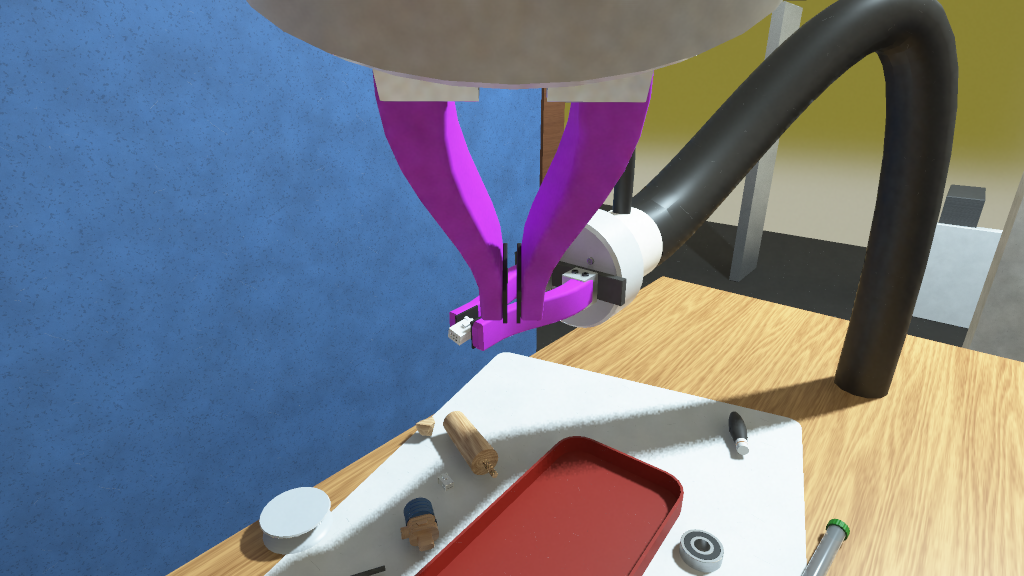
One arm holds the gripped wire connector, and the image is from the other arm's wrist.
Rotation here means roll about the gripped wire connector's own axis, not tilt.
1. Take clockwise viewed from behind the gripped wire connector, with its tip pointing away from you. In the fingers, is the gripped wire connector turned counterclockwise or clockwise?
counterclockwise
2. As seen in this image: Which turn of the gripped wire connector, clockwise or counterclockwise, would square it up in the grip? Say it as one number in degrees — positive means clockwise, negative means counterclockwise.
-17
